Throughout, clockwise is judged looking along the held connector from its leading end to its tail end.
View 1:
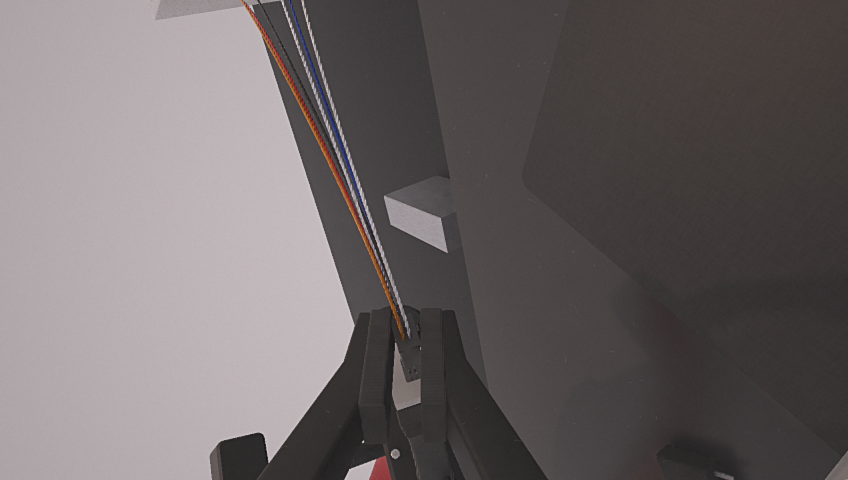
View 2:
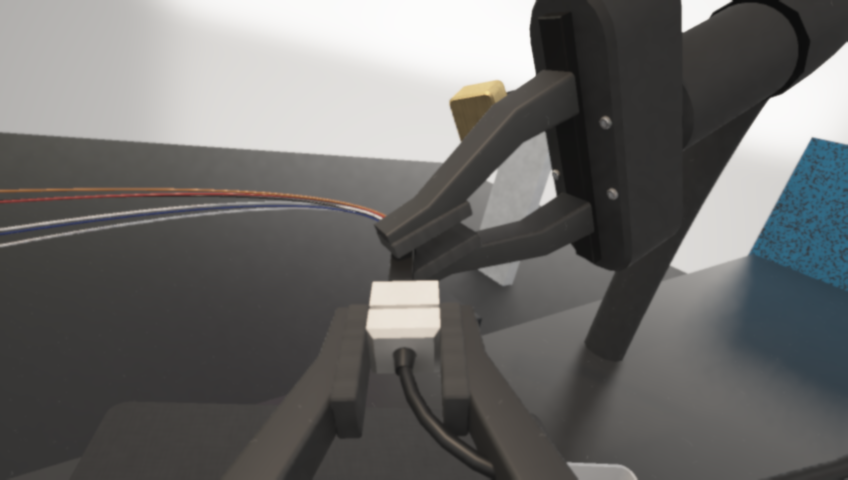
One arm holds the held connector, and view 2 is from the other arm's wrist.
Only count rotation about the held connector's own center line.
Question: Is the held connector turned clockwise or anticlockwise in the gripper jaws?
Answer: Clockwise
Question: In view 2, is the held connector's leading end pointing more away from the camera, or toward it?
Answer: Toward
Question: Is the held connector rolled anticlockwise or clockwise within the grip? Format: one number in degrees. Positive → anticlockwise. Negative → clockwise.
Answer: -16
